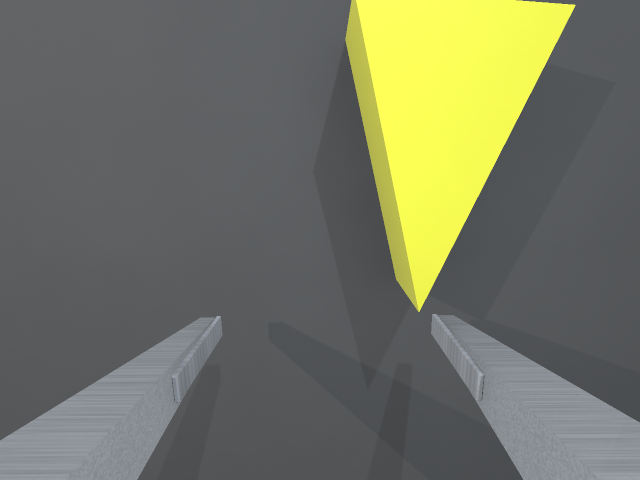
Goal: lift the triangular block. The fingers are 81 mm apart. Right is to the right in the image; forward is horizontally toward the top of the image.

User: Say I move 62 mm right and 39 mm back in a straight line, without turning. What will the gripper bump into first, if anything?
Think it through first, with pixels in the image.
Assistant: Path of the gripper's tip: (326, 324) to (477, 413)
Height above the table: 22 mm to 22 mm
Nothing is in the way.
Answer: Nothing
